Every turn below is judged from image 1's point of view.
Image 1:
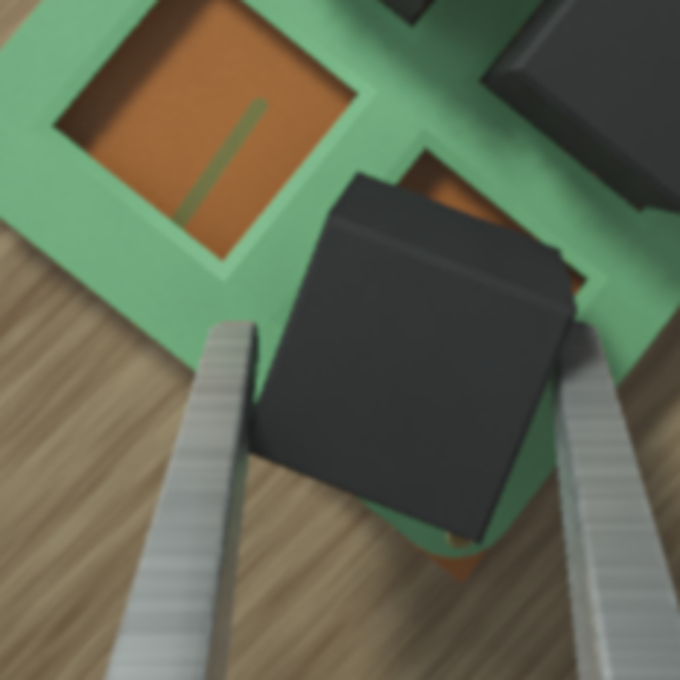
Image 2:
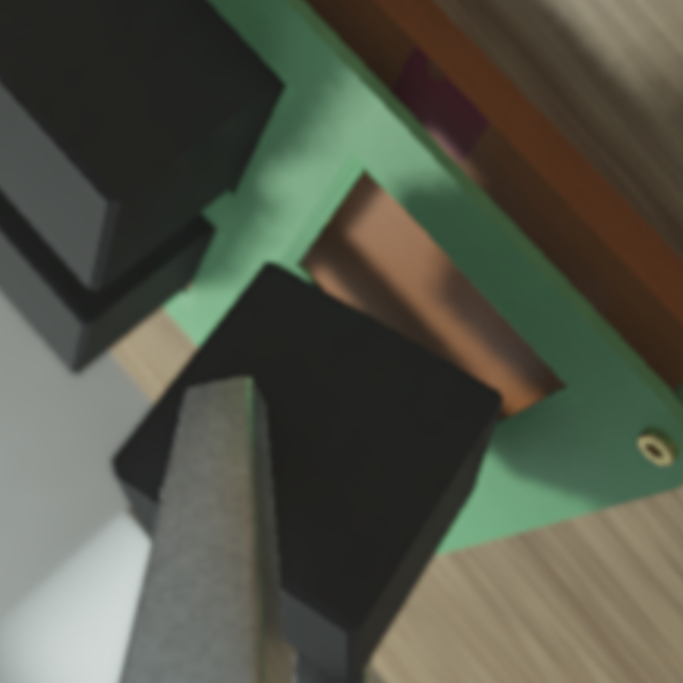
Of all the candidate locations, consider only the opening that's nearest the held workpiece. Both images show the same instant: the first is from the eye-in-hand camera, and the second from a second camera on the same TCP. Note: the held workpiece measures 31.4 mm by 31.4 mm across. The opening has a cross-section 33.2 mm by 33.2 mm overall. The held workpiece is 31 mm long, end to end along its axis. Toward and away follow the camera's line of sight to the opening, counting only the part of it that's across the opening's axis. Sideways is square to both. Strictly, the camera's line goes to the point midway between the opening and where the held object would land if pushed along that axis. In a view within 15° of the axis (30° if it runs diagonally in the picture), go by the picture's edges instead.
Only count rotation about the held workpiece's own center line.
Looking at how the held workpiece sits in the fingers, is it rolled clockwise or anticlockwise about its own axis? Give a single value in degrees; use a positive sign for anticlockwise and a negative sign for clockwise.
-21
